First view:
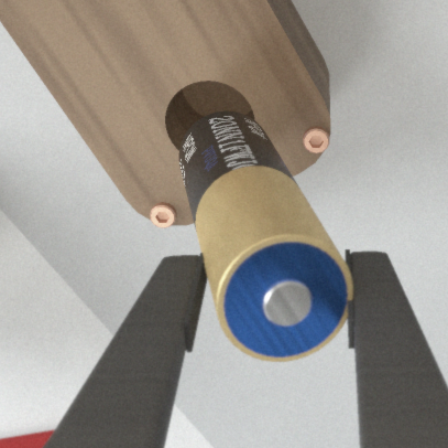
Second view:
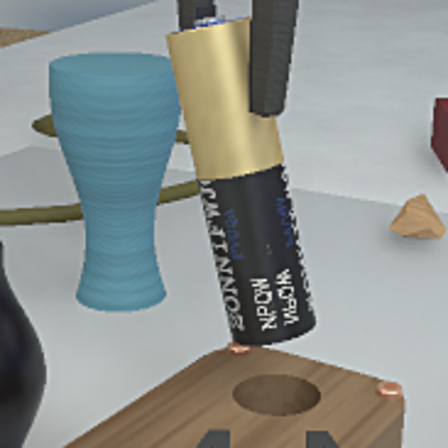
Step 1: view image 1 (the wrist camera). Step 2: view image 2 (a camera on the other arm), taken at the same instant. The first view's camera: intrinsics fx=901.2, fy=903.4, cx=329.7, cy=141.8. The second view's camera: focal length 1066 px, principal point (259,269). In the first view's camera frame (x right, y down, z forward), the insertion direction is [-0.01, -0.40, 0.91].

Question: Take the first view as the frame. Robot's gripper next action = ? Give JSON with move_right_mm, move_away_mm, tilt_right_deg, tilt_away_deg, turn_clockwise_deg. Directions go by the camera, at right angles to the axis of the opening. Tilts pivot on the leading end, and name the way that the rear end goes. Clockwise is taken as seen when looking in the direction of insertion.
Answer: {"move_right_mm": -4.6, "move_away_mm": -0.5, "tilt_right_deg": -10, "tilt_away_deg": 11, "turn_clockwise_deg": 0}
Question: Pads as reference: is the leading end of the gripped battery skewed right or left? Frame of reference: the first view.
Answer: left
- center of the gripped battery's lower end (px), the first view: (225,155)
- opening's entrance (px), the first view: (210,123)
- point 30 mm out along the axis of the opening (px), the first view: (191,187)
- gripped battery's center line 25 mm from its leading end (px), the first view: (243,197)
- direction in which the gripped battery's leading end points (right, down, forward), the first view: [-0.23, -0.28, 0.93]
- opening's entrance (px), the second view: (276,394)
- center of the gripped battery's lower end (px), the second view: (274,332)
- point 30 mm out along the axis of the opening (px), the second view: (280,262)
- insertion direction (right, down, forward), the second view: [-0.02, 0.93, 0.36]
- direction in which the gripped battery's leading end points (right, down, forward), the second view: [0.20, 0.95, 0.23]
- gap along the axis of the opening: 12.4 mm
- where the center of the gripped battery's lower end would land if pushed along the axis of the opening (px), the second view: (273,384)
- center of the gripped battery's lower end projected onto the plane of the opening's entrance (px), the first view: (231,130)
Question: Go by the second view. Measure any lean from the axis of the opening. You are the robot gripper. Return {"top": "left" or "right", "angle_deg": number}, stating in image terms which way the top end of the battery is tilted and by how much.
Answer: {"top": "left", "angle_deg": 13.0}
